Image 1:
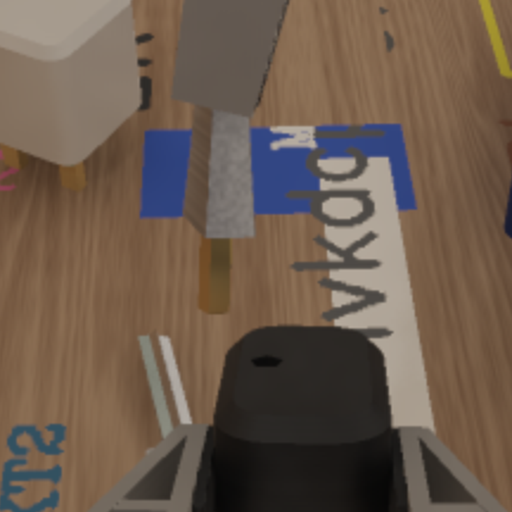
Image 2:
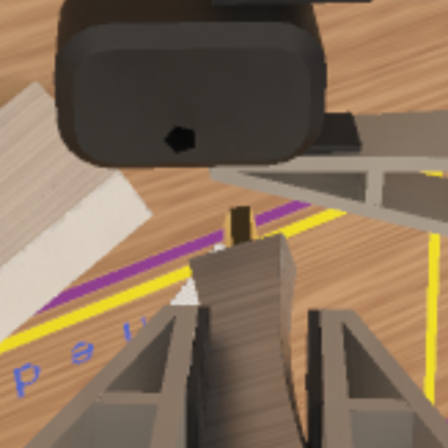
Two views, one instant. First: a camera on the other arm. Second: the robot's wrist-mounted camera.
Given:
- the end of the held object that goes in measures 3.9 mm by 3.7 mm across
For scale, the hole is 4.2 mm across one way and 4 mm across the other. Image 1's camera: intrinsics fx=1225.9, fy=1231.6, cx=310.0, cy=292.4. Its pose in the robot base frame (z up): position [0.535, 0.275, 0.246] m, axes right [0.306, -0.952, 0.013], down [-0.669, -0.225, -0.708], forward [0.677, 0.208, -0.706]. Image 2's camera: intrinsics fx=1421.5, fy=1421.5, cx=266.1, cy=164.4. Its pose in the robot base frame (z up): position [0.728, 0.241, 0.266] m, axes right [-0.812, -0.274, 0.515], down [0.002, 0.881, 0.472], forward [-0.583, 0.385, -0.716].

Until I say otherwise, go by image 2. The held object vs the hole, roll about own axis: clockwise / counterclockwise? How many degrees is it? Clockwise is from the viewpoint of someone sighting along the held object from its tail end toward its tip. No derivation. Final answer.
Counterclockwise, 19 degrees

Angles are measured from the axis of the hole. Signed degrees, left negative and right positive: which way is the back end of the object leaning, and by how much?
-2°

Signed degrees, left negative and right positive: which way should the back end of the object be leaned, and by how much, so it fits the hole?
+2°

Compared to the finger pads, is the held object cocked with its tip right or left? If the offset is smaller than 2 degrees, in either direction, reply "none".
Left

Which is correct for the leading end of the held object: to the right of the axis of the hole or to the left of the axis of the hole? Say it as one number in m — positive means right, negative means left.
0.0064

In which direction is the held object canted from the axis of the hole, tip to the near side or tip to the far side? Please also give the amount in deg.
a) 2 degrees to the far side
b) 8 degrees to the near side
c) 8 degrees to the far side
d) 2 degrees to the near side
a

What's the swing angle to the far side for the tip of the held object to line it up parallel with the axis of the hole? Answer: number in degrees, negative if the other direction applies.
-2

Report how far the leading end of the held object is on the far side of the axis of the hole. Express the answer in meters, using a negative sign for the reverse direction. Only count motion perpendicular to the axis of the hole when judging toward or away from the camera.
0.0063
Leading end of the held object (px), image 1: (215, 309)
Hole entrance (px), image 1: (266, 361)
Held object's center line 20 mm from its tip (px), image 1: (220, 141)
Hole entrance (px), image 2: (180, 139)
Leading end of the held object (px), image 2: (239, 217)
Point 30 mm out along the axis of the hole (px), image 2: (190, 286)
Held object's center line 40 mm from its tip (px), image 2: (254, 437)
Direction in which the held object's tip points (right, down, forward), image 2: [-0.05, -0.51, 0.86]
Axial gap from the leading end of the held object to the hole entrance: 0.0092 m
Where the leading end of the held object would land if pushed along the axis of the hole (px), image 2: (234, 176)
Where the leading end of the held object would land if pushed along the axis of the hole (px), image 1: (216, 382)

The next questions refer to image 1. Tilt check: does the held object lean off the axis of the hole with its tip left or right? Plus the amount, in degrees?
Left, 2 degrees

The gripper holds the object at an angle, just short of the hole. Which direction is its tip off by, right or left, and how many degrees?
Left, 2 degrees
